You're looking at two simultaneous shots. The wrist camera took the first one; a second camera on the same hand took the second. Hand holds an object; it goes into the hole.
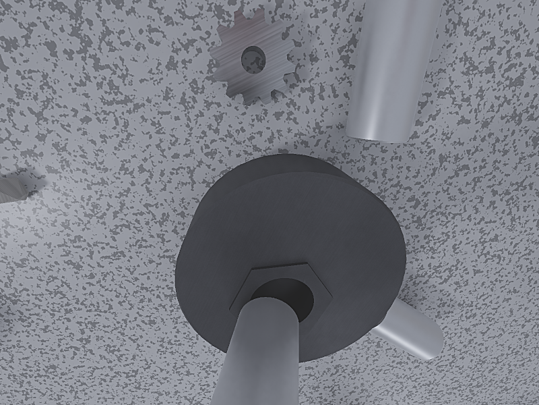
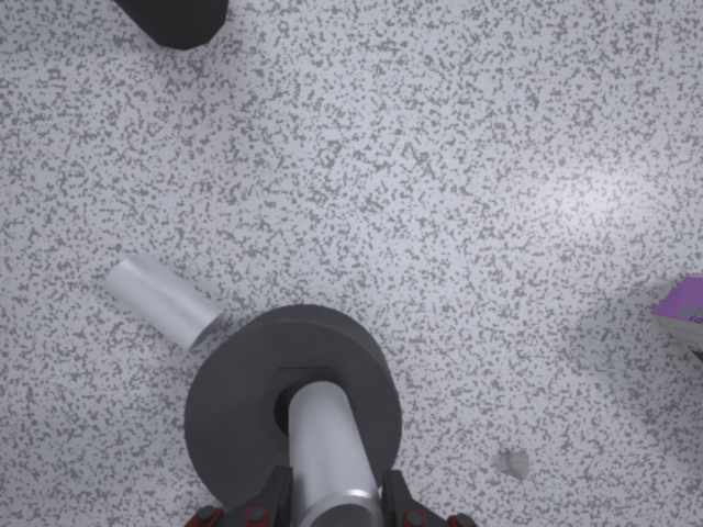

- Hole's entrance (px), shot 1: (281, 304)
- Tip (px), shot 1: (268, 323)
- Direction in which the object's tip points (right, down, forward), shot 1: [0.12, -0.27, 0.96]
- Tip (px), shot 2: (319, 408)
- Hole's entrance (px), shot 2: (305, 411)
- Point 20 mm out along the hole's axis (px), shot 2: (299, 434)
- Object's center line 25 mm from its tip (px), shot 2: (325, 443)
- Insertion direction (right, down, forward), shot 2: [-0.01, -0.06, 1.00]
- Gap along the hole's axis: 6.6 mm
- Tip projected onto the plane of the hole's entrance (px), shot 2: (320, 402)
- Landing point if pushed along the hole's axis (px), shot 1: (267, 313)

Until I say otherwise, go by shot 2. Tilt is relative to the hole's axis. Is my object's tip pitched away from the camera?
No.

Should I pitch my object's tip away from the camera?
Yes.

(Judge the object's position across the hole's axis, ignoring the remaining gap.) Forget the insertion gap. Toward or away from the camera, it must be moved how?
Away from the camera

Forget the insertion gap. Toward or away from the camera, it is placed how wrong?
Too much toward the camera

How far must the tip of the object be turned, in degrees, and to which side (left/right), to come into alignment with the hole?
13 degrees, right

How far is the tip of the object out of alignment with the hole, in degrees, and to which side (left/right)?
13 degrees, left
